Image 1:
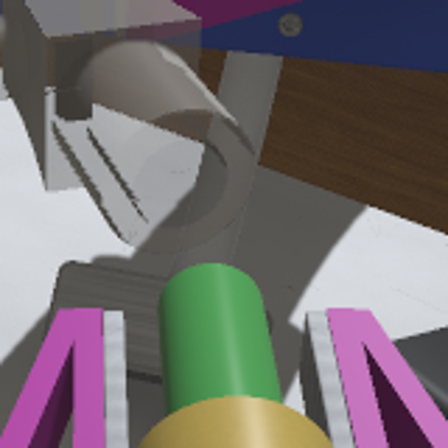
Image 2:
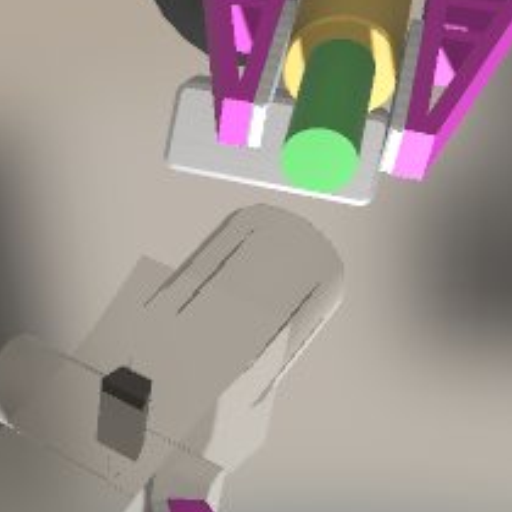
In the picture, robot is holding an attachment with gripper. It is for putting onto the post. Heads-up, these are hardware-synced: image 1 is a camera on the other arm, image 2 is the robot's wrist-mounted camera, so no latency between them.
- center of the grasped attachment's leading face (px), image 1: [180, 184]
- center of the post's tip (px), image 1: [210, 309]
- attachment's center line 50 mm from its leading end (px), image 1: [50, 9]
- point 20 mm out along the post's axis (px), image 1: [197, 214]
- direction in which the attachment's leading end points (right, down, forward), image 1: [0.31, 0.45, -0.84]
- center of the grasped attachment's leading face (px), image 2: [278, 264]
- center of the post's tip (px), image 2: [318, 161]
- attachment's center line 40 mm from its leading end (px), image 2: [113, 455]
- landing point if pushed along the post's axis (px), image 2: [300, 178]
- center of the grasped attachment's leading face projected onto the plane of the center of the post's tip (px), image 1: [191, 280]
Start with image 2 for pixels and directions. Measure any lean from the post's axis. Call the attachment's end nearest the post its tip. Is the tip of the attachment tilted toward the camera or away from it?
toward
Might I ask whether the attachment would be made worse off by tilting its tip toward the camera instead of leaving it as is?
Yes
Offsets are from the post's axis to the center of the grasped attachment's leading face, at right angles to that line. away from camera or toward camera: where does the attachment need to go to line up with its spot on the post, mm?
toward camera, 3.3 mm
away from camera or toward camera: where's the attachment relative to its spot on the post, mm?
away from camera, 3.3 mm
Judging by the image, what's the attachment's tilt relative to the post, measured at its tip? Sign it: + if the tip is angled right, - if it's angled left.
18°
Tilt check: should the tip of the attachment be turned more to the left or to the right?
left
